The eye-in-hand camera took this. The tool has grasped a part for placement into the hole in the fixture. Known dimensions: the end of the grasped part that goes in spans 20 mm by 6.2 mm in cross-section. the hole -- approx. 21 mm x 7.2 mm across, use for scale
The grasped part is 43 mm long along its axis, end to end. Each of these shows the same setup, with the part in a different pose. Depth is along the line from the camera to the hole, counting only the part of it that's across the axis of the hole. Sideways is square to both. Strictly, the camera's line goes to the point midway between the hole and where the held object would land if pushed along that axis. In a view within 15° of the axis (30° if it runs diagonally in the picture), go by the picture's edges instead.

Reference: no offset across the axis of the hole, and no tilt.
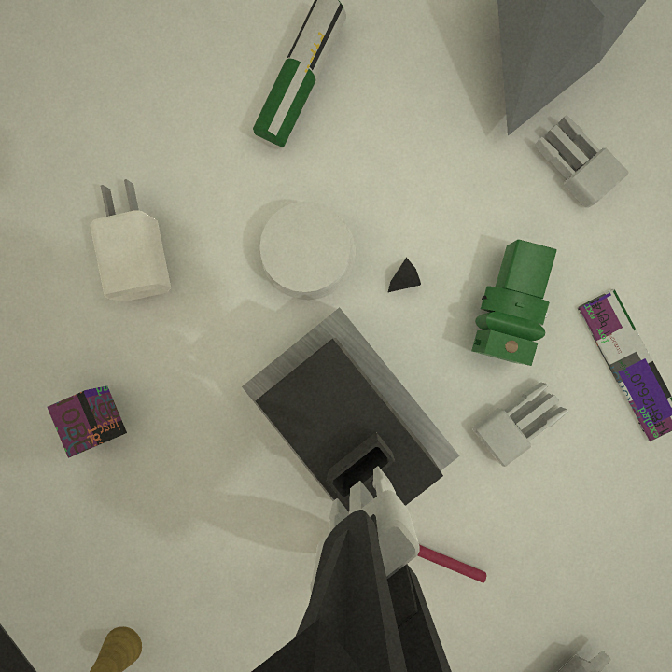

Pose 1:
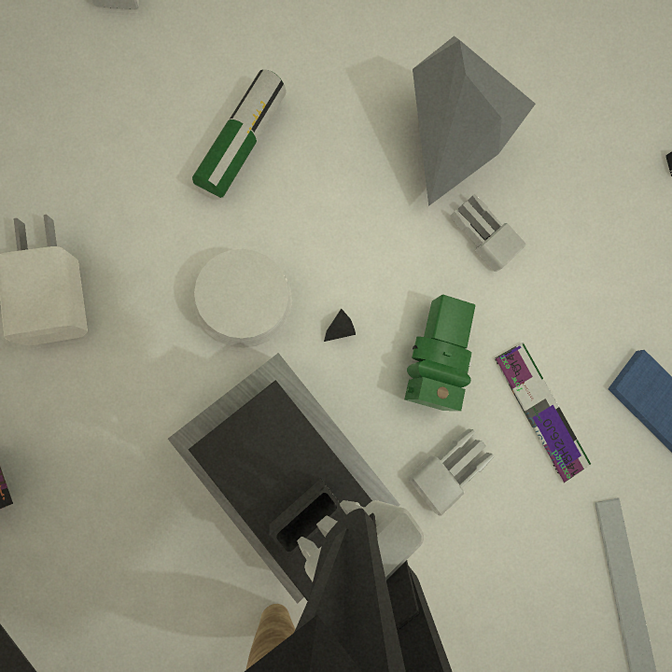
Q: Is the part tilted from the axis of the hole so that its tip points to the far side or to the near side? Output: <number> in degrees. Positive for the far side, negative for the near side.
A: 4
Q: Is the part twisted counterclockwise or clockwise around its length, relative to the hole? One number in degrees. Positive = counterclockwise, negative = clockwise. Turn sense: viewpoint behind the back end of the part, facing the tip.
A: -4
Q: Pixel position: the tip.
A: (327, 528)
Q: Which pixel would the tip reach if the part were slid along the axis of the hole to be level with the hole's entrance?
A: (321, 517)
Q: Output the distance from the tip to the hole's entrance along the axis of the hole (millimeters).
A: 12.3 mm

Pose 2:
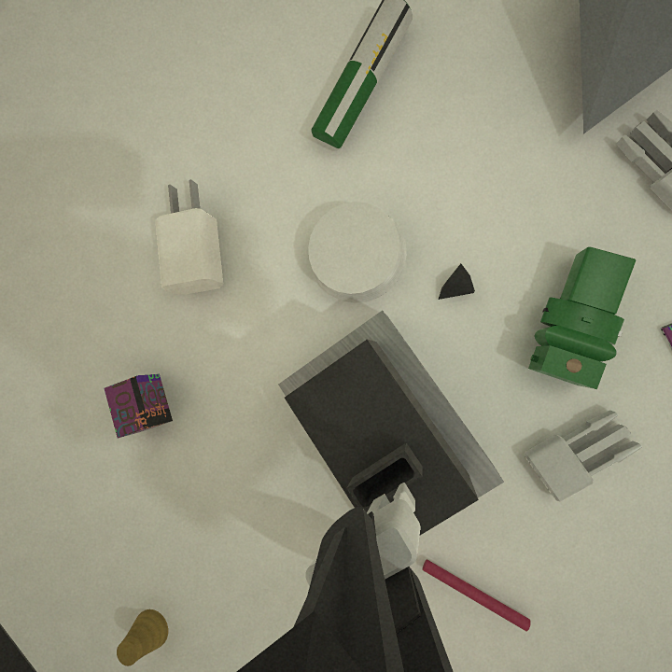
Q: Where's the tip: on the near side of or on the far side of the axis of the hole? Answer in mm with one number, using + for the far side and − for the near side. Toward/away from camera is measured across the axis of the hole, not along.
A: 3.6
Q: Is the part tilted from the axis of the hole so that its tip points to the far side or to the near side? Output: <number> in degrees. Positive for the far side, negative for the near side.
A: 3
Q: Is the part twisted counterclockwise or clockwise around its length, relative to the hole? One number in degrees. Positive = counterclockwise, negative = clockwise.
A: -2
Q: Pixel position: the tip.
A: (384, 505)
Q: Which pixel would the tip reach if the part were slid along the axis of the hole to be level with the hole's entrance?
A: (387, 495)
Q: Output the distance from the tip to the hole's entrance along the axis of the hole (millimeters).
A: 9.3 mm

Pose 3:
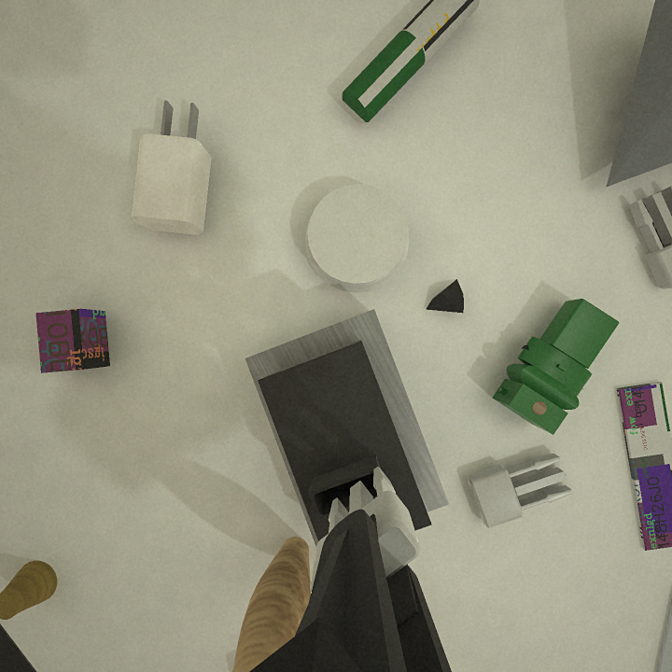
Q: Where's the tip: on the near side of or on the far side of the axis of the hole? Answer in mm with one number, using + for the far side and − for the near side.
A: -1.7
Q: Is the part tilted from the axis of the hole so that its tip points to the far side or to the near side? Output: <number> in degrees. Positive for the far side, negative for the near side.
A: 0
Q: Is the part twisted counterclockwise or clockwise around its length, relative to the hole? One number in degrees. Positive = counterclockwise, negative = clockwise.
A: 17
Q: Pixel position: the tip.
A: (361, 491)
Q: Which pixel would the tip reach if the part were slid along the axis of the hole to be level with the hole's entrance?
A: (361, 489)
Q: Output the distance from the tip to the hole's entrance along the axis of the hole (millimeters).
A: 2.2 mm

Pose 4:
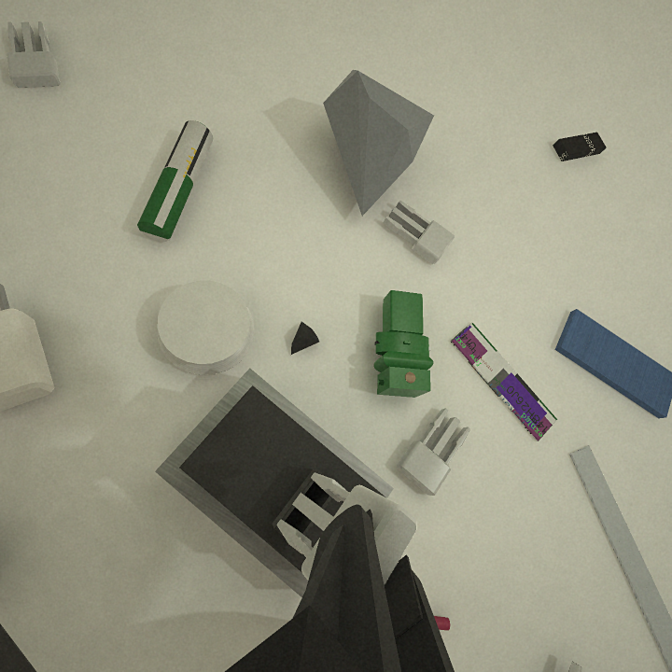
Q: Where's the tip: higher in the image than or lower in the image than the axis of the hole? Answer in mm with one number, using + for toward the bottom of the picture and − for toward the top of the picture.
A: -2.7
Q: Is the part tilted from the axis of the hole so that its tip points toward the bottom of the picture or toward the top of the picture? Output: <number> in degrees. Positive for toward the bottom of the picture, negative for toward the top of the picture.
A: -11
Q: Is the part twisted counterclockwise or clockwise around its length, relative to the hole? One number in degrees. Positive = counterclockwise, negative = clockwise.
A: 1
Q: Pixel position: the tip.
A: (303, 503)
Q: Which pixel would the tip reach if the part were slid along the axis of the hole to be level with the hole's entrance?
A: (296, 499)
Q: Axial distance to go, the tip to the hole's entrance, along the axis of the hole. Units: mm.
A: Unclear when looking along the axis: about 16 to 32 mm. A look from the side would help.

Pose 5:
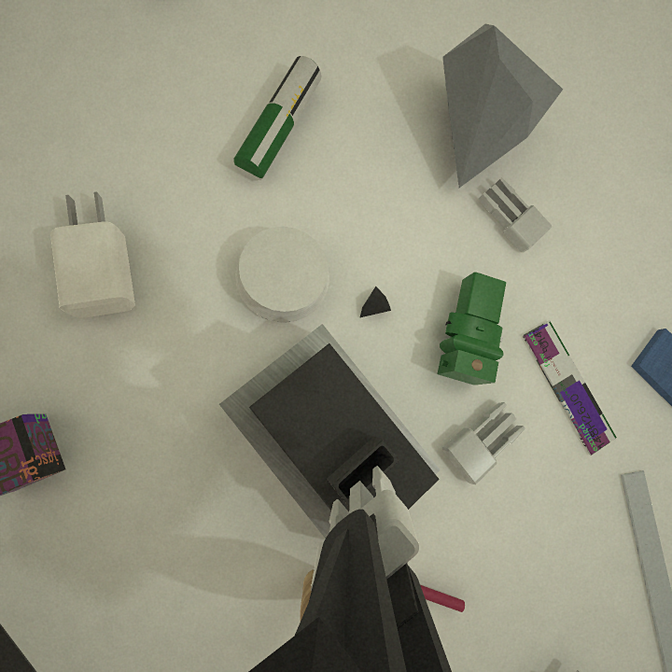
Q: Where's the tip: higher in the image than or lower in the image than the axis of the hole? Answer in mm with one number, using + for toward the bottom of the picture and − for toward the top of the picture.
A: 3.5
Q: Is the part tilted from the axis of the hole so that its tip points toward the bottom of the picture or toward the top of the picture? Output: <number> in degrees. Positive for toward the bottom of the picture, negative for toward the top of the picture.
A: -10
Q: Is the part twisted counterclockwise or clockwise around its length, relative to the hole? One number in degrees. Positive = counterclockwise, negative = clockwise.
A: 2
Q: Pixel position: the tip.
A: (361, 491)
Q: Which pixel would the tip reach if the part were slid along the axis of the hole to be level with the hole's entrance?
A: (352, 483)
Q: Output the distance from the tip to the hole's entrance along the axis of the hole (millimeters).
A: 13.8 mm

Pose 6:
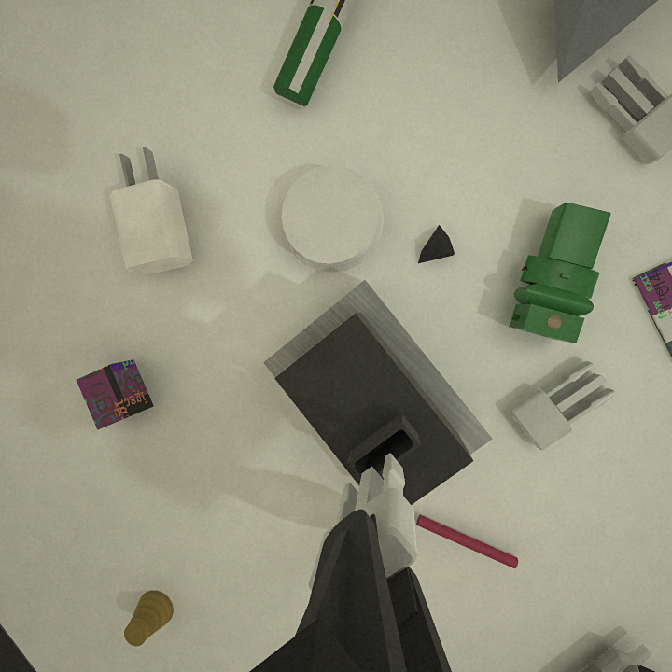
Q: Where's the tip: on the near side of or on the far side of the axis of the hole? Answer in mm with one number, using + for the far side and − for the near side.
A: 3.0
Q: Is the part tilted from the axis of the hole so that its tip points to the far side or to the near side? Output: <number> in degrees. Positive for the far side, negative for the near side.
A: -4
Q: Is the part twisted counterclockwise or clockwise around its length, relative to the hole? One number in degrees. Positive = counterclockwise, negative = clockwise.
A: 0
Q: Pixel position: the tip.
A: (373, 476)
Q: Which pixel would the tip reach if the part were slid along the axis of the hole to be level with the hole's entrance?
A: (374, 463)
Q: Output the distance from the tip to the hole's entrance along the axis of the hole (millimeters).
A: 11.4 mm

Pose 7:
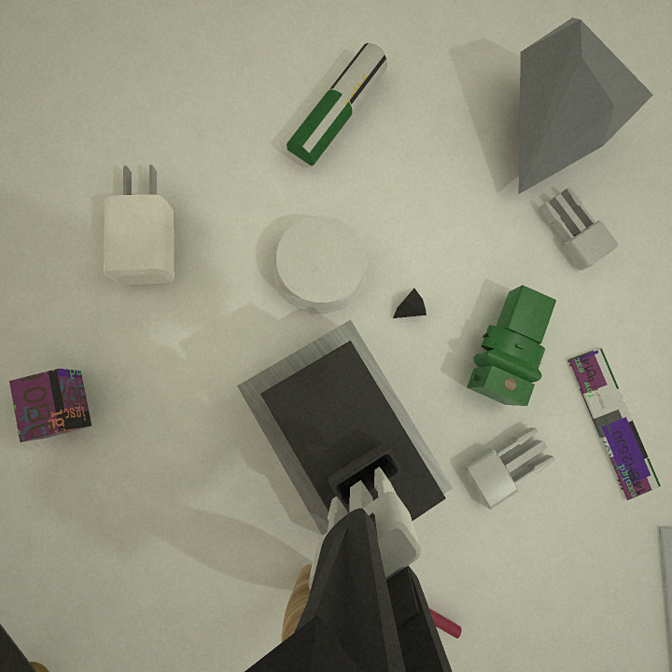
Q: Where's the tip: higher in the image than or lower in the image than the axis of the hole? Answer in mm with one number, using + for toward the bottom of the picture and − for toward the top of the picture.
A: 1.8
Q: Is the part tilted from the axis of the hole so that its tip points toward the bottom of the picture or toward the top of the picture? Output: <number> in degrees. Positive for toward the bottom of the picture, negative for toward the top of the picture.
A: -8
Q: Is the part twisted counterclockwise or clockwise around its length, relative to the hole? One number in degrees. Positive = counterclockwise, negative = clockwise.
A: 4
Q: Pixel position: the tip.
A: (361, 491)
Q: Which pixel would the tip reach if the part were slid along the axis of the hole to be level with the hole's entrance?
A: (357, 484)
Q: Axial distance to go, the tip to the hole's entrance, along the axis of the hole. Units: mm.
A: Unclear when looking along the axis: about 7 to 22 mm. A look from the side would help.
